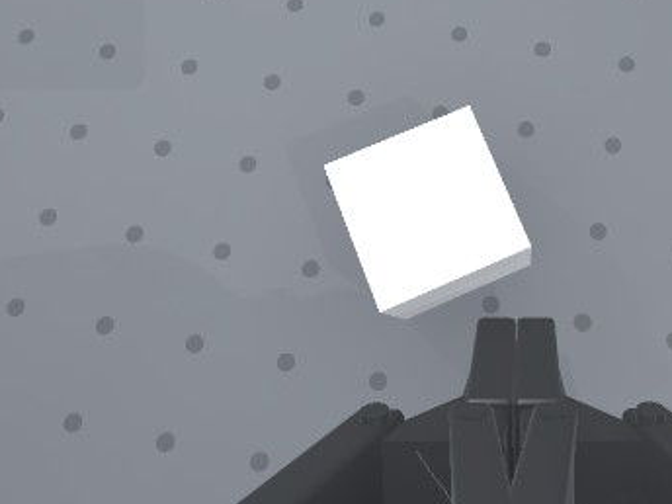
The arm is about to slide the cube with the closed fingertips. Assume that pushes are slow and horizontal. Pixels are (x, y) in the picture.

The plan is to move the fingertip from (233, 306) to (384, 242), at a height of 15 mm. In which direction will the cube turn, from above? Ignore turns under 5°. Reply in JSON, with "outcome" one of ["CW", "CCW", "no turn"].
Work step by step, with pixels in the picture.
In the picture, it goes mostly right.
The center of mass is at (435, 219).
The push's line passes through the center of mass.
Pushing right, through the center of mass, slides it with almost no turn.
Answer: {"outcome": "no turn"}
